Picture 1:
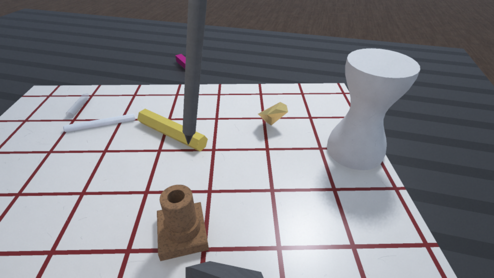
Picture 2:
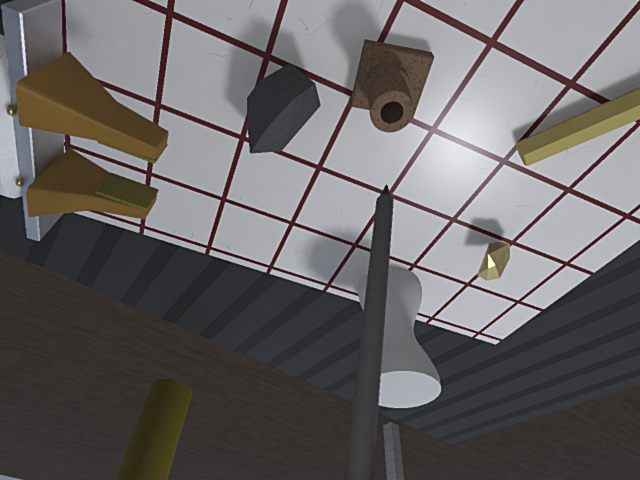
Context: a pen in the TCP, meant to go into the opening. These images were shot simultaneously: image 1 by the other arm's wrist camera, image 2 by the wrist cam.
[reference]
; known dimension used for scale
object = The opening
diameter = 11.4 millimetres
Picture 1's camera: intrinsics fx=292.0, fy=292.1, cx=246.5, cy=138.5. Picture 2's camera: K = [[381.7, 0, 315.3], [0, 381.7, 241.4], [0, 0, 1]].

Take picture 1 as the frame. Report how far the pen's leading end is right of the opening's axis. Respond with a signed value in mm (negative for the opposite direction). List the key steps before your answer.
Leading end at (188, 144), opening at (176, 196)
Gap along the axis ≈ 45.0 mm
Pushed straight in, it lands at (196, 195)
Its miss has a component of 20.4 px right
Scale that way ≈ 1.54 px/mm
Offset = 20.4 / 1.54 = 13.2 mm
=> 13.2
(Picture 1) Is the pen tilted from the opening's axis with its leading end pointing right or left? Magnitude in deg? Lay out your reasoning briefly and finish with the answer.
Leading end at (188, 144)
50 mm back along its center line: (193, 66)
If it were straight, that would be at (174, 61)
The difference has a component of 16.7 px right
At about 2.2 px/mm, that's 16.7 / 2.2 = 7.6 mm
Its rear end leans asin(7.6 / 50) = 9° that way, so its leading end points left
=> left, 9°
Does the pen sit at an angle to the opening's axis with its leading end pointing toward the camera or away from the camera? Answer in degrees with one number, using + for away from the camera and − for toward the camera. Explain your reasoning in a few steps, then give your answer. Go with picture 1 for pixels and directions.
If it were straight, the pen would be seen about 51° from end-on
It's seen about 45° from end-on
Its rear end leans 51 - 45 = 6° toward the camera, so its leading end points away from the camera
=> 6
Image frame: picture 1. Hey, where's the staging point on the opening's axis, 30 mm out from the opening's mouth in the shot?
(168, 163)
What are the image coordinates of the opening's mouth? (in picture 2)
(391, 112)
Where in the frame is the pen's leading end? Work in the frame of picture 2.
(386, 185)
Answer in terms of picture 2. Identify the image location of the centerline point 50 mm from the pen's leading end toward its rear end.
(377, 280)
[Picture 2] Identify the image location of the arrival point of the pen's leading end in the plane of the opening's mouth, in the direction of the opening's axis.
(379, 136)
